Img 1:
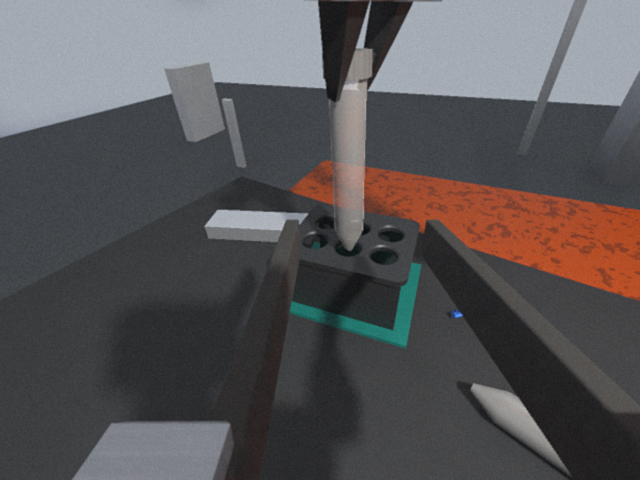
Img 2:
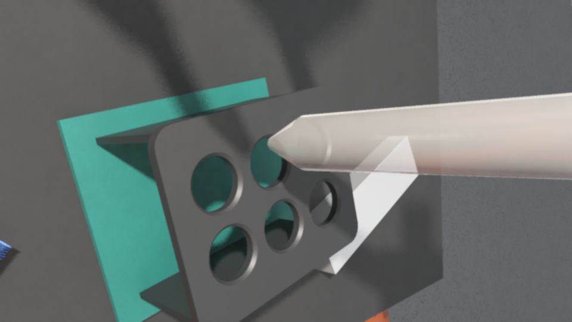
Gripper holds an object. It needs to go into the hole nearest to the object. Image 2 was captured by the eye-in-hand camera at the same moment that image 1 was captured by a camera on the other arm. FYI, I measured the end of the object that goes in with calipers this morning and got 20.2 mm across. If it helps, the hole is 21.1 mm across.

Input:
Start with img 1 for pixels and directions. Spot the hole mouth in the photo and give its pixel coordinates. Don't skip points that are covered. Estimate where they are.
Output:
(348, 246)
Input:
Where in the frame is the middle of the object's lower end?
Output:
(349, 248)
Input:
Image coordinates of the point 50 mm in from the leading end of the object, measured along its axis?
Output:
(348, 188)
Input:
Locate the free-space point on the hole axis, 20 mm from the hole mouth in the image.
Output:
(348, 226)
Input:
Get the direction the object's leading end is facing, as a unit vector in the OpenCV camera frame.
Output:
[0.05, 0.80, 0.59]
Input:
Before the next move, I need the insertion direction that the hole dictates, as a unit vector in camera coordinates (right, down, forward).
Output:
[0.03, 0.79, 0.61]
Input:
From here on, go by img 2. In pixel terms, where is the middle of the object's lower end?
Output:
(272, 143)
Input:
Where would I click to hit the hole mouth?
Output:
(271, 162)
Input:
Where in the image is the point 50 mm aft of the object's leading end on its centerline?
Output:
(383, 141)
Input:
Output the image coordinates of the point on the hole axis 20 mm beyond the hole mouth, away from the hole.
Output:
(307, 163)
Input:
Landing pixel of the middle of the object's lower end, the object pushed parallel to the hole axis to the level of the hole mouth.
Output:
(261, 144)
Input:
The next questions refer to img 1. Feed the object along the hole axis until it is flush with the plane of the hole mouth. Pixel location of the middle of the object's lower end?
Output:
(348, 254)
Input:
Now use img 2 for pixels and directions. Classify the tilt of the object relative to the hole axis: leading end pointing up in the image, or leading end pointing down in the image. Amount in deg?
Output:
0°
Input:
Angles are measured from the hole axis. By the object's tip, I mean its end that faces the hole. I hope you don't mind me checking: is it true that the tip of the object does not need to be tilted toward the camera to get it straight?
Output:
Yes
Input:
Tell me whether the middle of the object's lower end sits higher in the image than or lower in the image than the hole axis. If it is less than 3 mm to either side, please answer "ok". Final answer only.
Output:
higher
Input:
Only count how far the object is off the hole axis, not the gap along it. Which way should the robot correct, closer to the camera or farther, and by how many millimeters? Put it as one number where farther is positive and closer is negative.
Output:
+5.7 mm
